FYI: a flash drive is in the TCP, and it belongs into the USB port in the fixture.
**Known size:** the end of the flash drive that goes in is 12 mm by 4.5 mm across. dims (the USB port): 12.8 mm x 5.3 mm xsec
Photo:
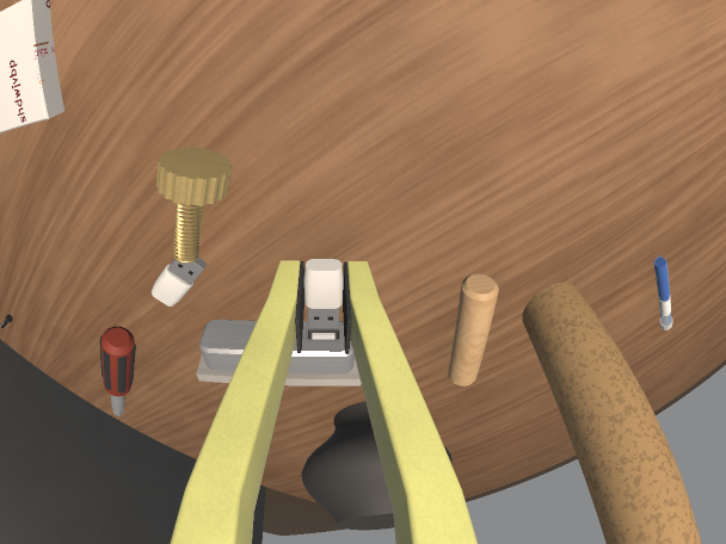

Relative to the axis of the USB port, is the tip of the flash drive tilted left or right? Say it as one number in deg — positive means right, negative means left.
0
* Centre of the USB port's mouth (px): (323, 334)
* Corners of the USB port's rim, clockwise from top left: (308, 329), (338, 329), (339, 339), (307, 339)
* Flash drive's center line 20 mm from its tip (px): (323, 286)
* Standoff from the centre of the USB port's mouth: 6.4 mm
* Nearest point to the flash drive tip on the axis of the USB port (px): (323, 323)
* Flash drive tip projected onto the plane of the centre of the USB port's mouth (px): (323, 334)
